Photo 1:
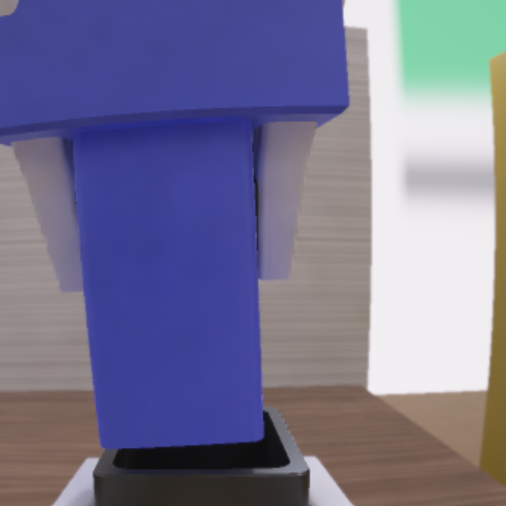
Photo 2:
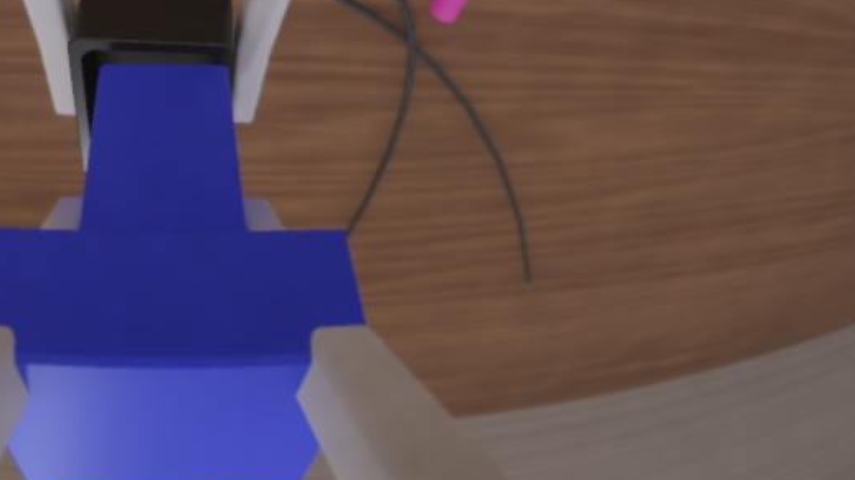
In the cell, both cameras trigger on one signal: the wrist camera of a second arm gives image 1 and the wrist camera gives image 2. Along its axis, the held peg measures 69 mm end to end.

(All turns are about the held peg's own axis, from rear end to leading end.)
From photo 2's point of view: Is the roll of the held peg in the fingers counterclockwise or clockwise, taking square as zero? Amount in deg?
0°
